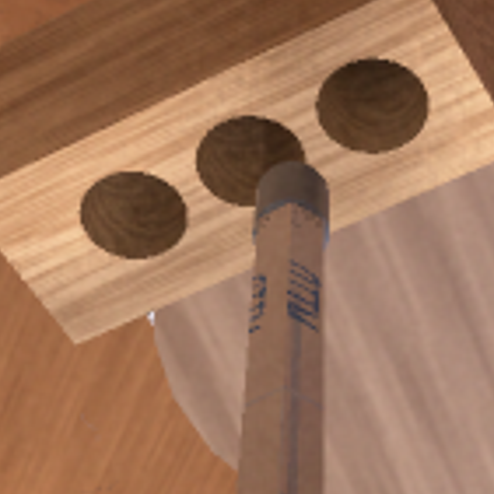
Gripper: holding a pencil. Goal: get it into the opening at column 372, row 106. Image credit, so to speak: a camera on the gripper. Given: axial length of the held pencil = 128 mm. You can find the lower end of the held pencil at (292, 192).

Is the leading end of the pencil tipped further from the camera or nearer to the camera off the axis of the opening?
Further
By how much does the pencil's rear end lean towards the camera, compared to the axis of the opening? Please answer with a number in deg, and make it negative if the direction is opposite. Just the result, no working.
13
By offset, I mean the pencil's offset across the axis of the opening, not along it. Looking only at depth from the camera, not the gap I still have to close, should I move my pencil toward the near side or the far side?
Toward the near side.
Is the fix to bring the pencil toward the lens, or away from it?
Toward the lens, 4 mm.
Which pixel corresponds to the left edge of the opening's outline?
(315, 106)
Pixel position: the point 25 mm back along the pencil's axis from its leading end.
(289, 285)
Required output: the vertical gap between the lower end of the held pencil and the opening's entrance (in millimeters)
12
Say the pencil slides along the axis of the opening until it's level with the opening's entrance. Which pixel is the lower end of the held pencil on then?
(294, 131)
